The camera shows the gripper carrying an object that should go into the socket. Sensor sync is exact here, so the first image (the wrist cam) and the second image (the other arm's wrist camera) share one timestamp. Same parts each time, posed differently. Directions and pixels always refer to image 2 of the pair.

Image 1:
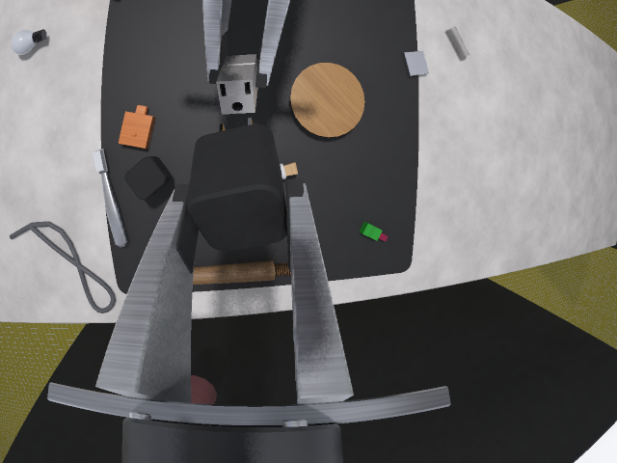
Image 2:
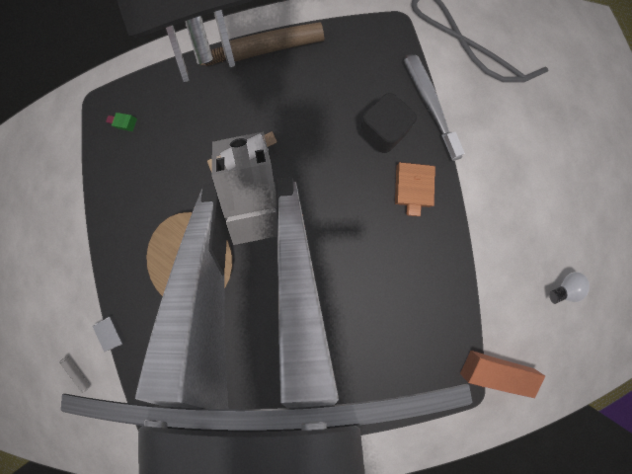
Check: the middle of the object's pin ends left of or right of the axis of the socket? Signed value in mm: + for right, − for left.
-4.3

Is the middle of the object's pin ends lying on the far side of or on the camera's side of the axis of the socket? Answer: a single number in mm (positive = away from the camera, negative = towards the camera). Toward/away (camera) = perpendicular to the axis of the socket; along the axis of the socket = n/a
2.1

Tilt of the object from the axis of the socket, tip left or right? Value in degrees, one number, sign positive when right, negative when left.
5
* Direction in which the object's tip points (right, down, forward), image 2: [0.12, 0.66, 0.74]

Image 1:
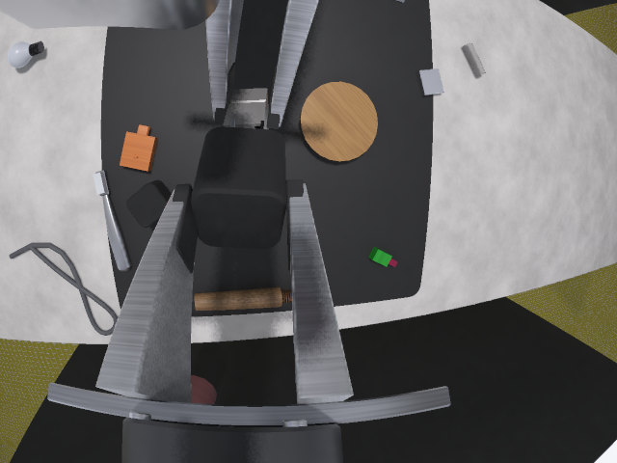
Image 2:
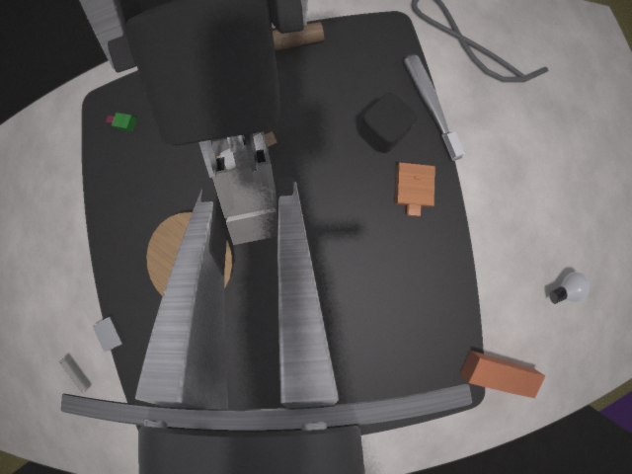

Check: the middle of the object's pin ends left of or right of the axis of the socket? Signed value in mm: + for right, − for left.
-1.6

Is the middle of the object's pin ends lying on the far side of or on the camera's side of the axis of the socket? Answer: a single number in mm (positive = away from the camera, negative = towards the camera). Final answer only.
-4.8

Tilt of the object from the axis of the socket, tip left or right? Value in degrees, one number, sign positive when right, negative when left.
1
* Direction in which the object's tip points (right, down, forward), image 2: [0.06, 0.68, 0.73]

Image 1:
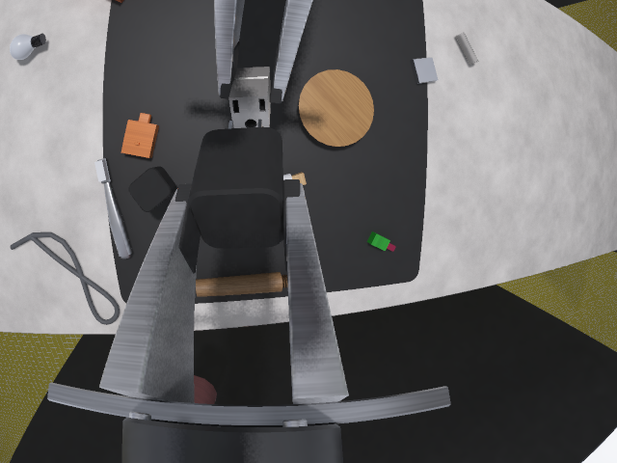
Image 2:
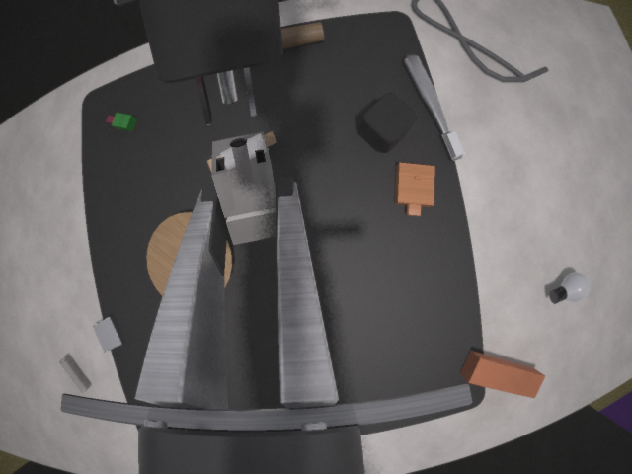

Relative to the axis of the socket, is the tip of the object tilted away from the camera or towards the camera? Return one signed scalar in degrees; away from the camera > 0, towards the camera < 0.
0

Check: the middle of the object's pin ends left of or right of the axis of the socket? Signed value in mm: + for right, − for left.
0.0

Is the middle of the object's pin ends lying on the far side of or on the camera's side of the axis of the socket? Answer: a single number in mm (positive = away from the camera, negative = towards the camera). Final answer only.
0.0

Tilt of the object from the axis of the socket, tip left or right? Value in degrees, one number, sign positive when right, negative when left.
0
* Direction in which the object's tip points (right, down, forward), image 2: [0.04, 0.68, 0.74]

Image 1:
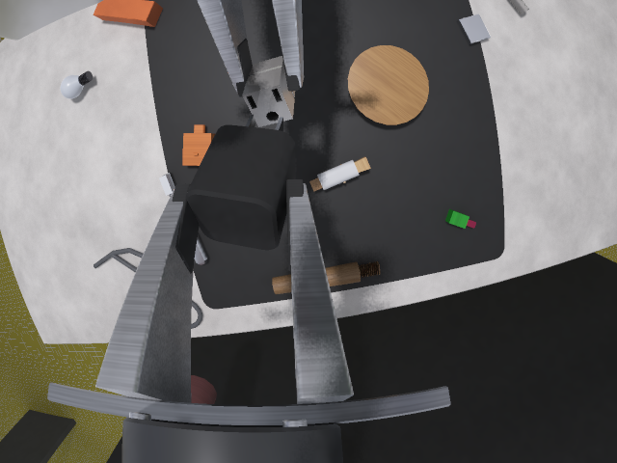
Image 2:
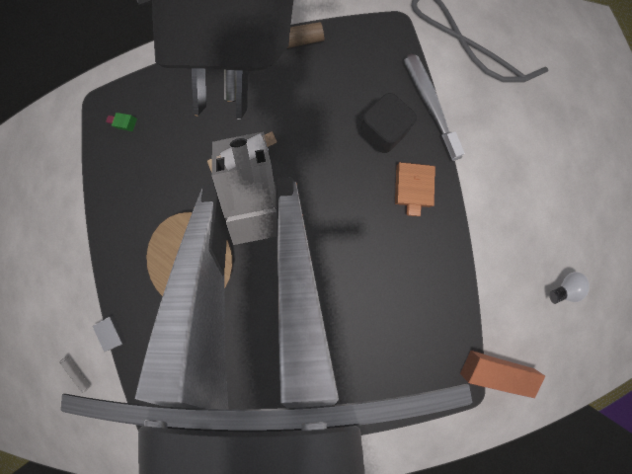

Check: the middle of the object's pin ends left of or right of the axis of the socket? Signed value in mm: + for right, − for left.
-1.2

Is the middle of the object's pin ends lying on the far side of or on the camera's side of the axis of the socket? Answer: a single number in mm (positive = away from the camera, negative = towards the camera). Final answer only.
1.4

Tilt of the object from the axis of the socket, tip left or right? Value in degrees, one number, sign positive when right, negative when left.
-10
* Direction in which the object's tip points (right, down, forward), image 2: [-0.13, 0.70, 0.70]
